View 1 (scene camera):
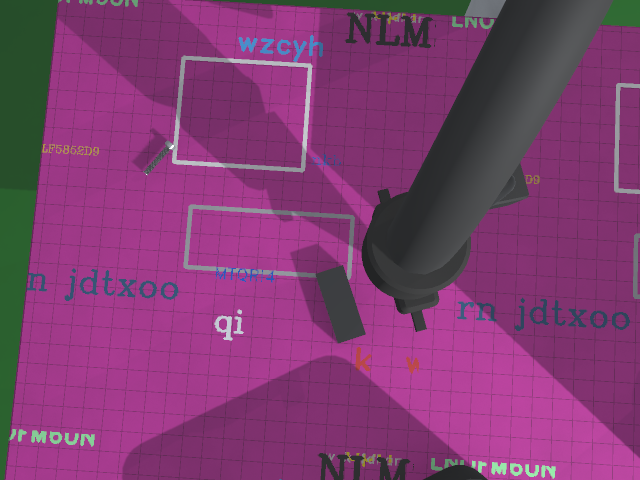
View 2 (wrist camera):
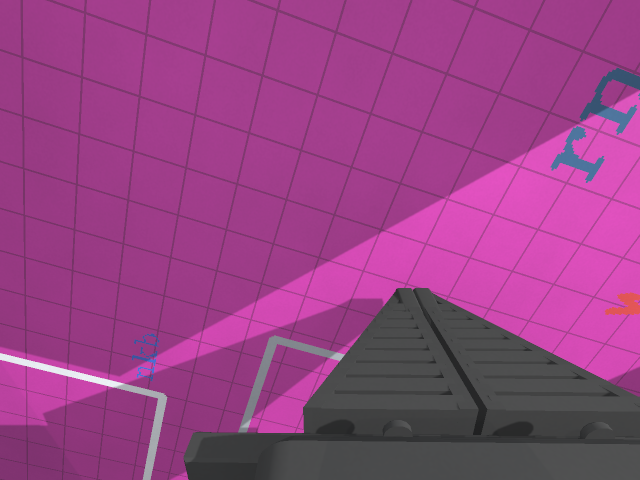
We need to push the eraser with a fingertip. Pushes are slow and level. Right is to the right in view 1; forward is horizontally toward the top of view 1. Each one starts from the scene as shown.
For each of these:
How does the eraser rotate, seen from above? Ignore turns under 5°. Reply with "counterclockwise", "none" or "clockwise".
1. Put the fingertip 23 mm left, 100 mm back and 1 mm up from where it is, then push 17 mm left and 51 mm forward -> none
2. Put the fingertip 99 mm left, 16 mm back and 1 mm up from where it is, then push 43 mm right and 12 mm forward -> clockwise
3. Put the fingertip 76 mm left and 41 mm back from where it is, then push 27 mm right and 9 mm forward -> none
